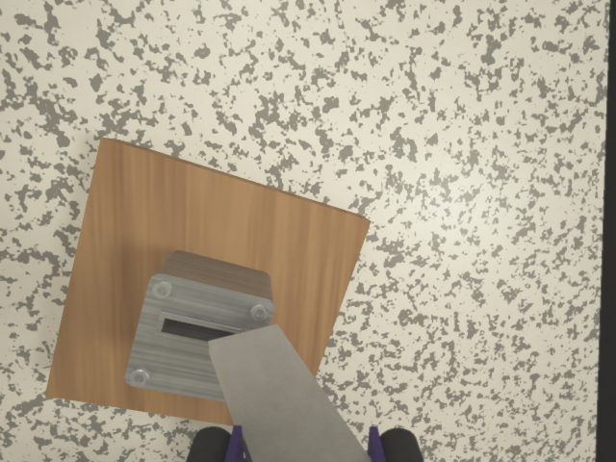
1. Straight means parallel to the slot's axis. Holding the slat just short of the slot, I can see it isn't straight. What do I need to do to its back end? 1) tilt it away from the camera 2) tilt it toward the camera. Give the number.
2

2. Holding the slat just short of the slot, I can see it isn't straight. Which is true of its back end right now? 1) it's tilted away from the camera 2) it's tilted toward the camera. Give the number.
1

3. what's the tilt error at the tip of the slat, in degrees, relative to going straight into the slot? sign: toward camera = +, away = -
+4°

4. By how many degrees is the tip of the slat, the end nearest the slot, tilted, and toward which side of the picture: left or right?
20° to the left

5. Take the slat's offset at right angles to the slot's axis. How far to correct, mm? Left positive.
17 mm

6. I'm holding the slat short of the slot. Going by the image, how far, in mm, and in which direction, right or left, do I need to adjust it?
17 mm, left

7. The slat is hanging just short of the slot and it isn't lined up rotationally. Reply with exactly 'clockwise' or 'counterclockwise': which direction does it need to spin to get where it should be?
clockwise

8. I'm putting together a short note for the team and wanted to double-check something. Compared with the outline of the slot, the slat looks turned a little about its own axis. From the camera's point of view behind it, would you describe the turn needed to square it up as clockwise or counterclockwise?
Clockwise
